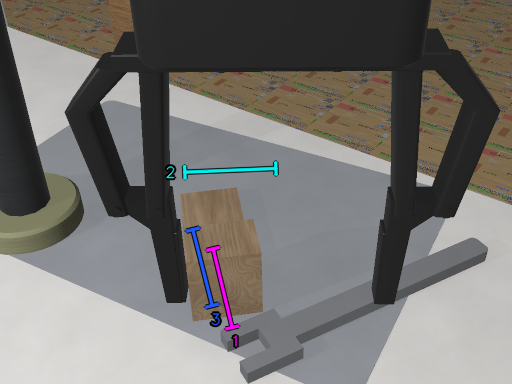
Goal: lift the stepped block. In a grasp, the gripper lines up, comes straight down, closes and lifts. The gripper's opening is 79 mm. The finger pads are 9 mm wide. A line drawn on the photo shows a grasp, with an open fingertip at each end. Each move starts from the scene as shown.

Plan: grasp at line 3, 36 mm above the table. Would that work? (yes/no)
yes

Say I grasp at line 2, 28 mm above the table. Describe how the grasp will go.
The fingers miss it, and close on air.
